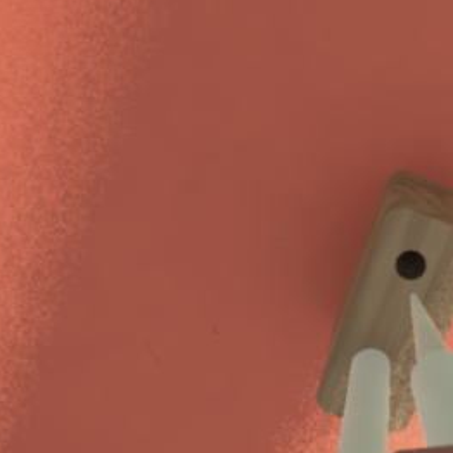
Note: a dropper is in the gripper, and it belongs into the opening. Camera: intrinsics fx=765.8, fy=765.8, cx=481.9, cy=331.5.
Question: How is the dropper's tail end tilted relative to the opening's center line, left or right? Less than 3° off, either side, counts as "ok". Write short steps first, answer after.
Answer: Tip at (413, 296)
50 mm back along its center line: (444, 389)
If it were straight, that would be at (417, 387)
The difference has a component of 26.7 px right
At about 6.05 px/mm, that's 26.7 / 6.05 = 4.4 mm
Its tail end leans asin(4.4 / 50) = 5° that way, so its tip points left
=> Right

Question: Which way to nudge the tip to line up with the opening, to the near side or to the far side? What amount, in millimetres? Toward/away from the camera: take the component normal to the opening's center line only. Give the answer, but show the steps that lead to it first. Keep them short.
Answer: Tip at (413, 296), opening at (410, 265)
Gap along the axis ≈ 26.4 mm
Pushed straight in, it lands at (411, 265)
Its miss has a component of 0.1 px to the near side
Scale that way ≈ 3.75 px/mm
Offset = 0.1 / 3.75 = 0.0 mm
=> 0.0 mm

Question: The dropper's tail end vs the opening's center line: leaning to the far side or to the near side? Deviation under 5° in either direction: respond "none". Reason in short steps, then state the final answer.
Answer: If it were straight, the dropper would be seen about 18° from end-on
It's seen about 19° from end-on
Its tail end leans 19 - 18 = 1° to the far side, so its tip points to the near side
=> none

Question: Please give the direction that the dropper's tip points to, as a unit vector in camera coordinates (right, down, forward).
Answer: [-0.19, -0.35, 0.92]

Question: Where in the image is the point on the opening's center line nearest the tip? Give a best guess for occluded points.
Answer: (412, 296)

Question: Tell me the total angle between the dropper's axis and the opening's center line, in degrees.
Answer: 5°
